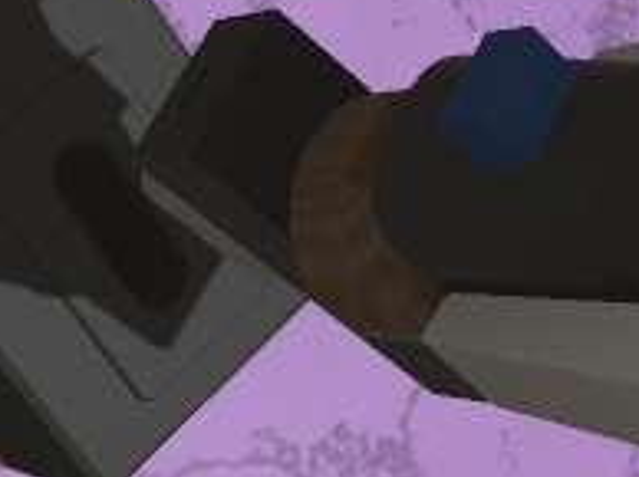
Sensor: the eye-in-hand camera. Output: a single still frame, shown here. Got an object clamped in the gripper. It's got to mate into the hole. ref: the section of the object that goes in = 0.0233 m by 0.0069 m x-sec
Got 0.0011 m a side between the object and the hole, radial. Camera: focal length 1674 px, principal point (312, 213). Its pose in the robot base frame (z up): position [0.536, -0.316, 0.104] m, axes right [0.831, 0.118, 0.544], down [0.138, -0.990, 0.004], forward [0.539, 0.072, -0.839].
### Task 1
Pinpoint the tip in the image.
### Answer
(214, 214)
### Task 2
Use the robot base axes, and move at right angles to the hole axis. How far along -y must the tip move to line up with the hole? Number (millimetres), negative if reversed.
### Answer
+1.8
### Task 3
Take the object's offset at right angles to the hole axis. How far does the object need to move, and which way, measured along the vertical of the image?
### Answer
1.7 mm toward the bottom
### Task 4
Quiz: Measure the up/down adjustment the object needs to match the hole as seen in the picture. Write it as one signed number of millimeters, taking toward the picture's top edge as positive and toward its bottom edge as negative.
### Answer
-1.7 mm
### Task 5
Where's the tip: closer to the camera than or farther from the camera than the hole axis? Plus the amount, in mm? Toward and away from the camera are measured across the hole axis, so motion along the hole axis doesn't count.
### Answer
1.1 mm farther
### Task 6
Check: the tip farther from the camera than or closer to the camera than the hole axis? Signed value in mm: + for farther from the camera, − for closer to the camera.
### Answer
+1.1
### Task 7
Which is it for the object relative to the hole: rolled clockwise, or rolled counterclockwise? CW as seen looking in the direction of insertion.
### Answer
counterclockwise
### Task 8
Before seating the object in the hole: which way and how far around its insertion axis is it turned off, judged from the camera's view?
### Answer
counterclockwise 17.1°
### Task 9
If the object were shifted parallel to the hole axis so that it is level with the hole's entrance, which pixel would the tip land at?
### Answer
(134, 213)
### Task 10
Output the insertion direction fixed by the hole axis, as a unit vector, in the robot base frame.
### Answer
[0.00, 0.00, -1.00]
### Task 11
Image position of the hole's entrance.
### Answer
(126, 226)
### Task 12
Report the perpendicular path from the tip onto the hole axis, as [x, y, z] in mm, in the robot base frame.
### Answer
[-0.9, -1.8, 0.0]
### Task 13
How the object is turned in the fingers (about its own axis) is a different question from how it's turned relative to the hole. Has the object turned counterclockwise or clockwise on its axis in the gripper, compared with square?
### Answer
counterclockwise
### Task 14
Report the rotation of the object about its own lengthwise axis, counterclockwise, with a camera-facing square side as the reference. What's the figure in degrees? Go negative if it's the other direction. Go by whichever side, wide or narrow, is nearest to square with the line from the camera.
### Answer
-33.6
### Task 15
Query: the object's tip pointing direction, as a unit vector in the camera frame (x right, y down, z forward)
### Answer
[-0.54, 0.00, 0.84]
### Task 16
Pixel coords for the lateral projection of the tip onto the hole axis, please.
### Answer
(206, 228)
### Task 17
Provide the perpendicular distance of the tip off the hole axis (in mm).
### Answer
2.0
